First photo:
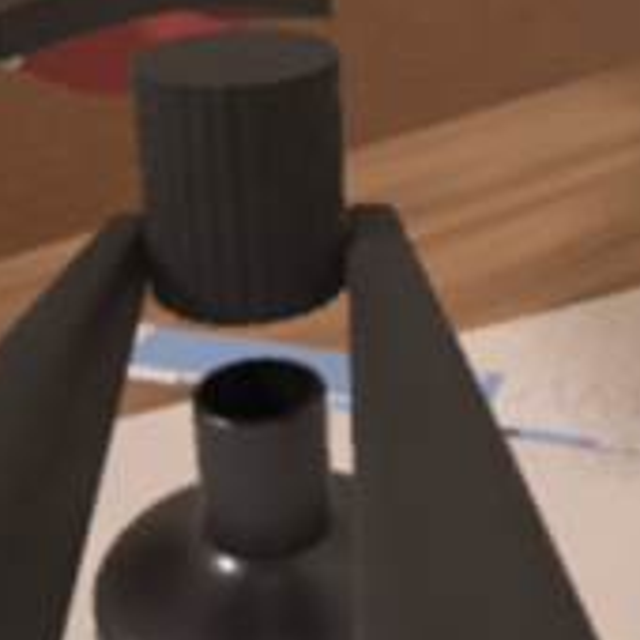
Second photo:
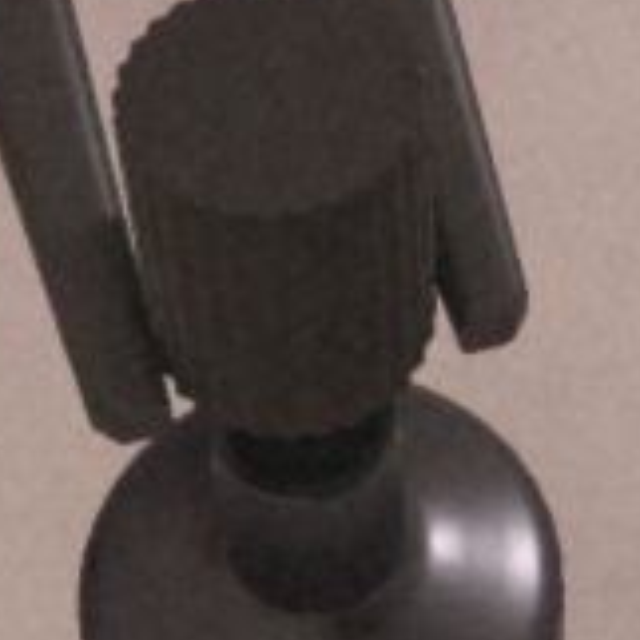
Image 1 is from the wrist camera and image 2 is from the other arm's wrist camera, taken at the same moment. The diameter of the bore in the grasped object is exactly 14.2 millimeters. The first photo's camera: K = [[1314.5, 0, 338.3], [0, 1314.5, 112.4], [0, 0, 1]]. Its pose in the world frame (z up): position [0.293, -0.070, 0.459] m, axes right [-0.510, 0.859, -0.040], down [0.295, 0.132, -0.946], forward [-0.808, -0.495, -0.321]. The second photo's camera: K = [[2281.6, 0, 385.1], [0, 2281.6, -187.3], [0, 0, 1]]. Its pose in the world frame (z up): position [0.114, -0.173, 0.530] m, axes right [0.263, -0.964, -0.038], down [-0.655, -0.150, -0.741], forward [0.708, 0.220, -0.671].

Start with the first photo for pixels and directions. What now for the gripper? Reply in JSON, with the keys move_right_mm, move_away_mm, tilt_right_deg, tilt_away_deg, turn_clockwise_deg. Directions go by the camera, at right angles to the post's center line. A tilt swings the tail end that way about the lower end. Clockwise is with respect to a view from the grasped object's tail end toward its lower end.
{"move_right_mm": 0.2, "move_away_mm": 0.0, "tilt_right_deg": 0, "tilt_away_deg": 0, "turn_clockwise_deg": 0}
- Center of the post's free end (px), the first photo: [259, 389]
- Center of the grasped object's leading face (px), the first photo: [250, 281]
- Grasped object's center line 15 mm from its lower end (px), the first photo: [240, 135]
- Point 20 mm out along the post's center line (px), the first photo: [246, 204]
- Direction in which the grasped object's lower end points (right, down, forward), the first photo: [0.04, 0.95, 0.32]
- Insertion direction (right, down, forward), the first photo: [0.04, 0.95, 0.32]
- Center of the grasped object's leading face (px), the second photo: [293, 314]
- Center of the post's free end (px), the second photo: [302, 415]
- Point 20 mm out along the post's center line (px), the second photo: [283, 241]
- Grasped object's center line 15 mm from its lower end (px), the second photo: [278, 172]
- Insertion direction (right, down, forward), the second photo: [0.04, 0.74, 0.67]
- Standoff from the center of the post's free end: 0.0120 m
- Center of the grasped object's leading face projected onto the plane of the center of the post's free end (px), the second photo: [304, 414]
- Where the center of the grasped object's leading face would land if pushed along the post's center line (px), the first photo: [257, 389]
